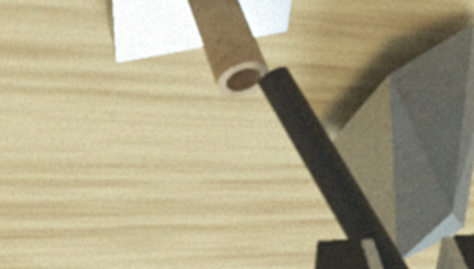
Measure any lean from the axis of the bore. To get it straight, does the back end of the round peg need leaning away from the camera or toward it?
Toward the camera
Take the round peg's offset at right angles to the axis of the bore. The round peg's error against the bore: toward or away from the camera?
Toward
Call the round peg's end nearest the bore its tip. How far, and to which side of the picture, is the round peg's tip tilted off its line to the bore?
8° to the left
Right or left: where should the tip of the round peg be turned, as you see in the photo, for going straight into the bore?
right
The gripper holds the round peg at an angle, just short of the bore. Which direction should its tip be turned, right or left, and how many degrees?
Right, 8 degrees
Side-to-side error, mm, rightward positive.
5 mm
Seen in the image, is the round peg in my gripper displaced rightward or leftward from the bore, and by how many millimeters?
Rightward, 5 mm
